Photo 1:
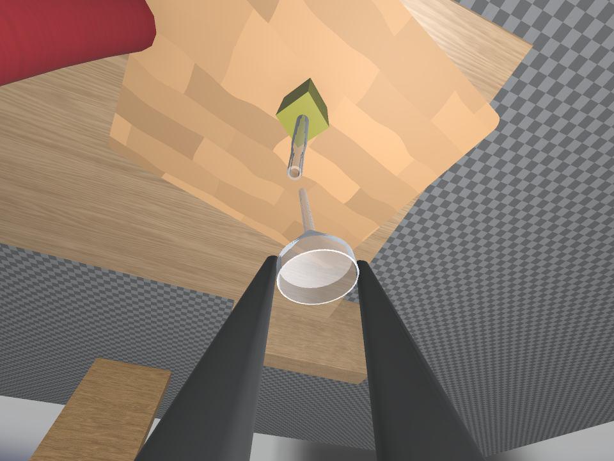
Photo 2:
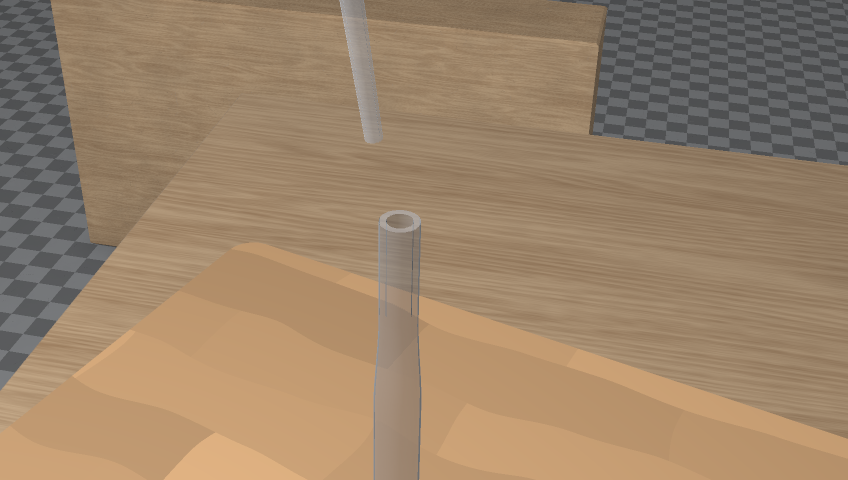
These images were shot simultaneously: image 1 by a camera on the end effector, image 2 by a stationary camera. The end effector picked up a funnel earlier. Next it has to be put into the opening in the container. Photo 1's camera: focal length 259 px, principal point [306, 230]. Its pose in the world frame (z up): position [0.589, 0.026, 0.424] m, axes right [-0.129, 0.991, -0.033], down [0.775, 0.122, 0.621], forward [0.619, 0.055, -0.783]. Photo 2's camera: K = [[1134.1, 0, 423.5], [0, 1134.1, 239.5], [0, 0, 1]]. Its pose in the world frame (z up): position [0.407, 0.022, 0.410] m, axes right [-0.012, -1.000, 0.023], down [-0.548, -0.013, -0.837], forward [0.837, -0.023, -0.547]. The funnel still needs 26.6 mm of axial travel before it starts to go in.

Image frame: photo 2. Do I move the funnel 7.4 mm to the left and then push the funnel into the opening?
Not yet. That move goes the wrong way. Swing the funnel's tail end 8° to the right, pivoting on its leading end. Shift the funnel 7.4 mm to the right. Then guide it straight in.
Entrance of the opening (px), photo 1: [294, 173]
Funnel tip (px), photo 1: [302, 191]
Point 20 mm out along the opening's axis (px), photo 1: [292, 185]
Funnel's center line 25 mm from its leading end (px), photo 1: [305, 211]
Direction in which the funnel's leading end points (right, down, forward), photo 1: [-0.11, -0.63, 0.77]
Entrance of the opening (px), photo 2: [399, 221]
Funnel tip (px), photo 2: [373, 138]
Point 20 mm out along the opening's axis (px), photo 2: [400, 159]
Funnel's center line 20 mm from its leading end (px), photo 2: [363, 72]
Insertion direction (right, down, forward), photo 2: [-0.02, 0.84, 0.55]
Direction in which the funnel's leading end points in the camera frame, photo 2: [0.12, 0.83, 0.55]
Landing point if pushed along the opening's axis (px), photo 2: [374, 221]
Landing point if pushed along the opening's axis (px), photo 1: [303, 174]
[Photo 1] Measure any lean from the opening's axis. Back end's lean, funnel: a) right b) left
a
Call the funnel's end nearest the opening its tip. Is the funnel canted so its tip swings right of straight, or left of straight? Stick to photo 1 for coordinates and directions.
Left
